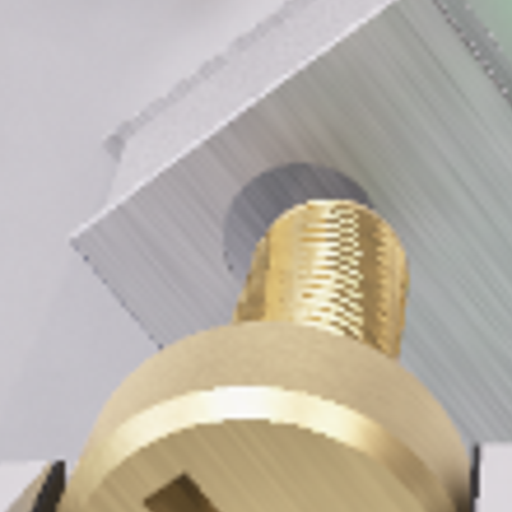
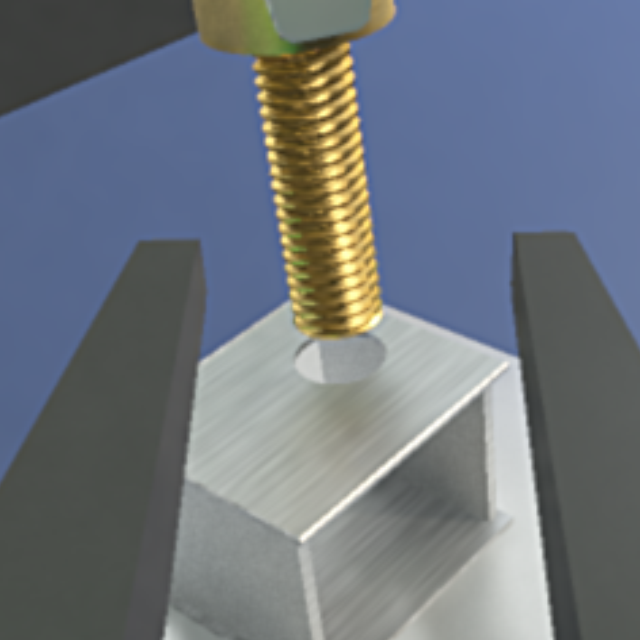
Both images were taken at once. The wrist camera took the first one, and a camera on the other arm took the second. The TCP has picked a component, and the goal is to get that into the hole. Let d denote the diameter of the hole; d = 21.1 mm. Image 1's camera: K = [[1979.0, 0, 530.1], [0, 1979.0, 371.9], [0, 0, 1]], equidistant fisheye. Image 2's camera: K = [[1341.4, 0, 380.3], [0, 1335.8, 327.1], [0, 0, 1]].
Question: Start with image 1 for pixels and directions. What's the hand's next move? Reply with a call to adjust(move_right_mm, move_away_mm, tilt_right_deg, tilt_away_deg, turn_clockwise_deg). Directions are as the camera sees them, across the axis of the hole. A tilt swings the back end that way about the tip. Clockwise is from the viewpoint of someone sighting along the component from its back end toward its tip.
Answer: adjust(-3.8, 0.1, 5, 0, 0)
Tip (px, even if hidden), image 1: (331, 270)
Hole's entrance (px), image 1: (301, 239)
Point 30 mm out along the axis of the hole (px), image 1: (301, 321)
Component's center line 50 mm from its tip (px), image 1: (293, 435)
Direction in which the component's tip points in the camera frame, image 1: [-0.01, -0.38, 0.92]
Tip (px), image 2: (338, 319)
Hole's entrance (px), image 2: (340, 355)
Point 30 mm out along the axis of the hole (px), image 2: (326, 242)
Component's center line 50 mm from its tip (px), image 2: (308, 103)
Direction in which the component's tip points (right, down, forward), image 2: [0.11, 0.86, 0.50]
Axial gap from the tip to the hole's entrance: 13 mm
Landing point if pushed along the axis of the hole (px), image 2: (344, 365)
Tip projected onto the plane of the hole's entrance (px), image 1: (330, 238)

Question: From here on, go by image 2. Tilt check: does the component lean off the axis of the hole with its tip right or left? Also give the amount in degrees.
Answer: Right, 1°
